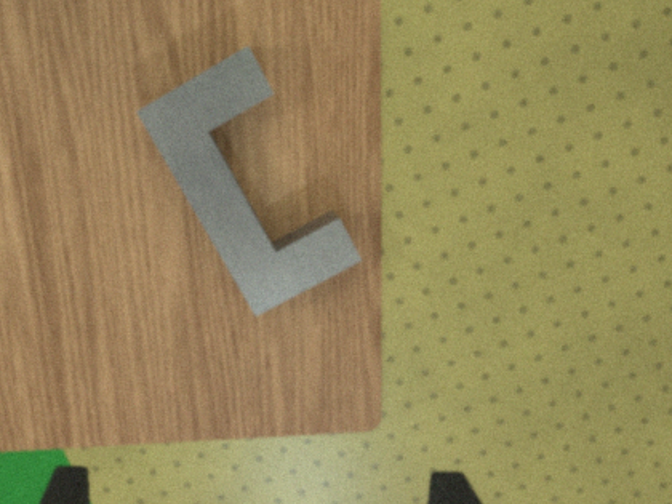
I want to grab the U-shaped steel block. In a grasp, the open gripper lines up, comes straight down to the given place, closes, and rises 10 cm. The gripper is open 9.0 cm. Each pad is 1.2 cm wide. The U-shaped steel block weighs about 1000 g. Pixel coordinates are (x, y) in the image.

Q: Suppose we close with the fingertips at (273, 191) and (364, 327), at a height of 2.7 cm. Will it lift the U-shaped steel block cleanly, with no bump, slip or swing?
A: No.
